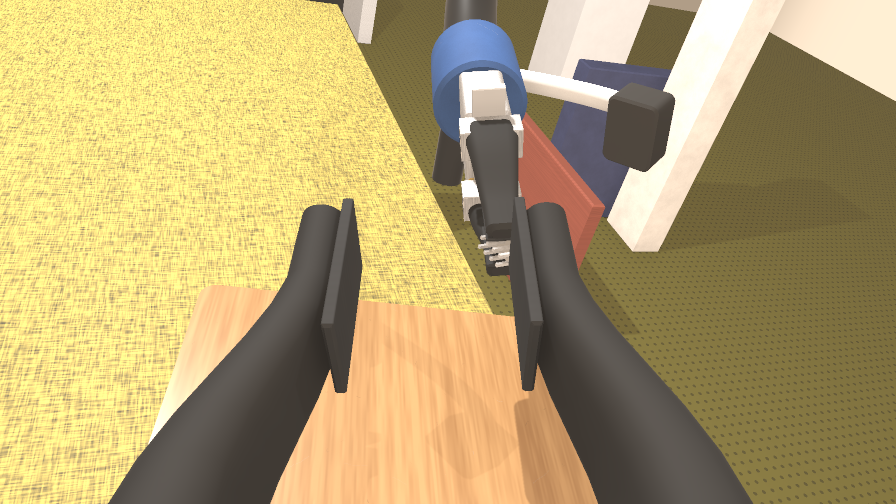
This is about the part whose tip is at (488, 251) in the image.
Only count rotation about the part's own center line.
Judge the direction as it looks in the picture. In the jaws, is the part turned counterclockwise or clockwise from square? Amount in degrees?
0 deg
